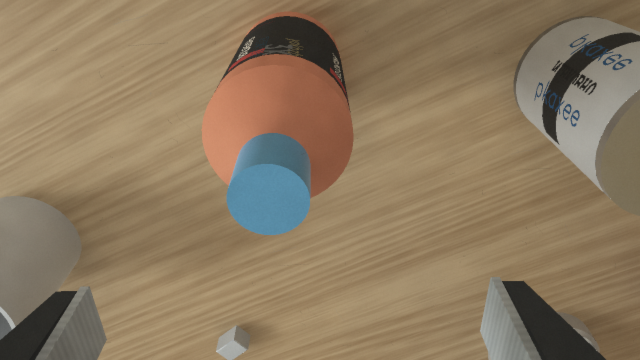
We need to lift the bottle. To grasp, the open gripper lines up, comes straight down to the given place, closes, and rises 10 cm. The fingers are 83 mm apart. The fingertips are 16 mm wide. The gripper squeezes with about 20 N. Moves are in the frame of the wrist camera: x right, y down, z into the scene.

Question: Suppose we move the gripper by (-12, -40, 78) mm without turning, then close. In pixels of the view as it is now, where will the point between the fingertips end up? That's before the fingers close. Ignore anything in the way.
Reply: (272, 147)

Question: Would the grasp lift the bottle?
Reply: Yes

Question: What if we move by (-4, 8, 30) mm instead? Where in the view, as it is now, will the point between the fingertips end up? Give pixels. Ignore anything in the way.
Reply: (285, 308)

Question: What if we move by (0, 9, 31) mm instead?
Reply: (298, 310)

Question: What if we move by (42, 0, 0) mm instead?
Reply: (485, 308)
